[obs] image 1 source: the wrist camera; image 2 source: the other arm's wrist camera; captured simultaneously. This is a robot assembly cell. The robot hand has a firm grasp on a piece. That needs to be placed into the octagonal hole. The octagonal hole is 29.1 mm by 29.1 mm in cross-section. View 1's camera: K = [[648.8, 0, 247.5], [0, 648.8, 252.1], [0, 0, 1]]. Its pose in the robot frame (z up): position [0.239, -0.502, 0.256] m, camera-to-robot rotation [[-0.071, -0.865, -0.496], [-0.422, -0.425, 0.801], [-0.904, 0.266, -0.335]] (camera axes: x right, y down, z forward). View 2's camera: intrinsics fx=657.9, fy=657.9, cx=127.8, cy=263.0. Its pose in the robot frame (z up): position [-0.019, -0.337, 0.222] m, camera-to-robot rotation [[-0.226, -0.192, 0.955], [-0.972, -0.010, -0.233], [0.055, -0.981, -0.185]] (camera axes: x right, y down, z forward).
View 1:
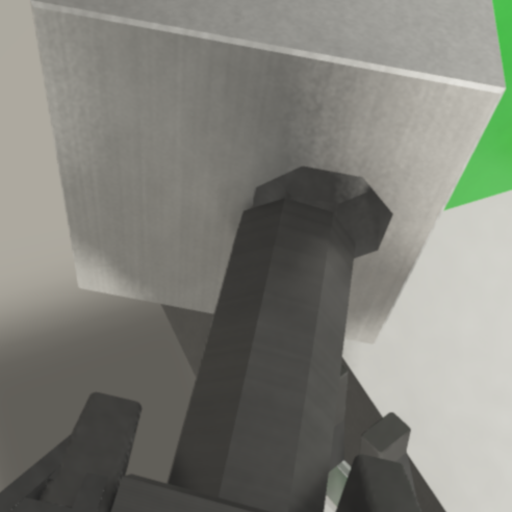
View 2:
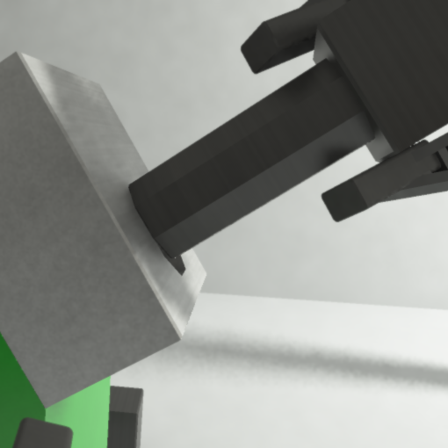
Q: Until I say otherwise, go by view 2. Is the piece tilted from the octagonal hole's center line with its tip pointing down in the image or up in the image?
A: Down

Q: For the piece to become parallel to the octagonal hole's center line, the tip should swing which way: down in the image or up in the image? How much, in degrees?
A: 2° up

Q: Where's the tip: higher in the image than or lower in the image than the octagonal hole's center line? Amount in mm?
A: 4 mm higher

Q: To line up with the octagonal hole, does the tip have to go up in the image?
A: No

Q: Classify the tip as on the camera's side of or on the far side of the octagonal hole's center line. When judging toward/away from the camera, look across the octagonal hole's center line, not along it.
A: Camera's side

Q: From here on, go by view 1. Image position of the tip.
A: [293, 240]

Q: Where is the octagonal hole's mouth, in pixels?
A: [318, 220]

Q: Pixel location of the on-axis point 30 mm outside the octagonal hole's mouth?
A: [304, 339]

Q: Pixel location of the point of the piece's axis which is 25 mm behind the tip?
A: [274, 334]

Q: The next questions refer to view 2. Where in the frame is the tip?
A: [152, 222]

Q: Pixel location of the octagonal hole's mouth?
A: [161, 232]

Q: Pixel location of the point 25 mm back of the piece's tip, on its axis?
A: [224, 177]

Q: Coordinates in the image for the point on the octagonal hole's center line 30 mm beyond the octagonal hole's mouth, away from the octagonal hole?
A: [247, 184]

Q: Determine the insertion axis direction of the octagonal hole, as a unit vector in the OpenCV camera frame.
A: [-0.85, 0.47, 0.25]

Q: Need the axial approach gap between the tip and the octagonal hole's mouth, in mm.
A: 1

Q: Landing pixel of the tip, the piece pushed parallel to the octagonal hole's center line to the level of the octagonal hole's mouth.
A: [150, 223]

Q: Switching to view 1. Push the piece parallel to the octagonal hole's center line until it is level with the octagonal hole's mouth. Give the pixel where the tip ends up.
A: [293, 238]
